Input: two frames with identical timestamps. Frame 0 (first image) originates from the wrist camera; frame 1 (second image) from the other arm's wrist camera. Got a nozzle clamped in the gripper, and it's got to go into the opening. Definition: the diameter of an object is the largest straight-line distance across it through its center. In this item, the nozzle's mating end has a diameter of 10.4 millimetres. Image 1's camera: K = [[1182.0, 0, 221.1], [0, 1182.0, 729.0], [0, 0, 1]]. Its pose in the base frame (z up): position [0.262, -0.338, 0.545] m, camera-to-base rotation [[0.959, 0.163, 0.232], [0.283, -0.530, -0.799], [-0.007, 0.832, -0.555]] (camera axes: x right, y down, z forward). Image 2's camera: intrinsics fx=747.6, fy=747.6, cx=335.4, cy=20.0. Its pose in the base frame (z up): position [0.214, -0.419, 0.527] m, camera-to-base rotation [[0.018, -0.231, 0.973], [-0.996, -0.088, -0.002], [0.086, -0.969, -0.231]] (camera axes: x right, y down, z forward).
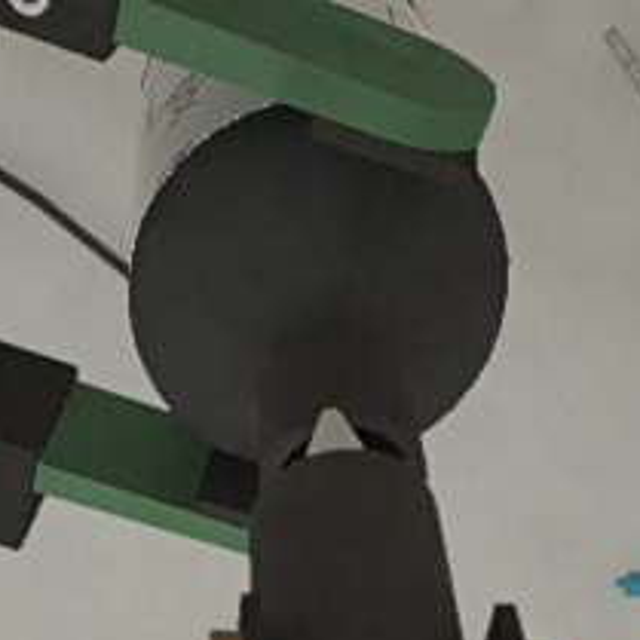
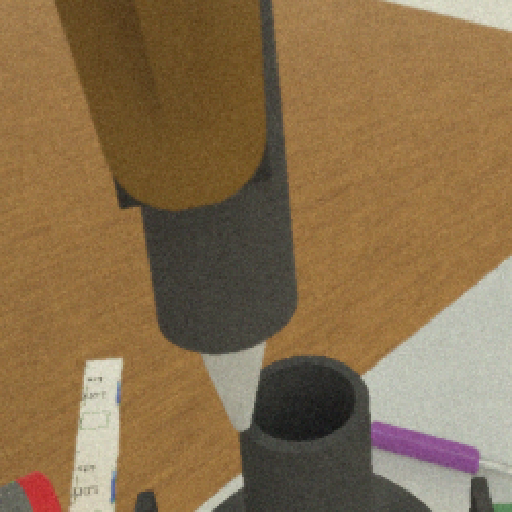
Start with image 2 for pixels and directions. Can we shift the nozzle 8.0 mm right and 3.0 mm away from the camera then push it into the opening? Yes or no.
Yes. It's already straight, so go ahead.
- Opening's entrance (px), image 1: [343, 484]
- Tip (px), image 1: [330, 417]
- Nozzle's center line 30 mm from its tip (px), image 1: [353, 624]
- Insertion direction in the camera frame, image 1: [-0.02, -0.76, 0.66]
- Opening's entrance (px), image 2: [303, 400]
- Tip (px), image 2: [242, 424]
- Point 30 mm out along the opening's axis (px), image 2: [289, 191]
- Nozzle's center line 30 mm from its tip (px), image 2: [217, 212]
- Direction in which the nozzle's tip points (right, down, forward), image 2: [0.06, 0.96, 0.27]
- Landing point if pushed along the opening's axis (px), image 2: [242, 425]
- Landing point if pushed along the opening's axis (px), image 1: [330, 416]
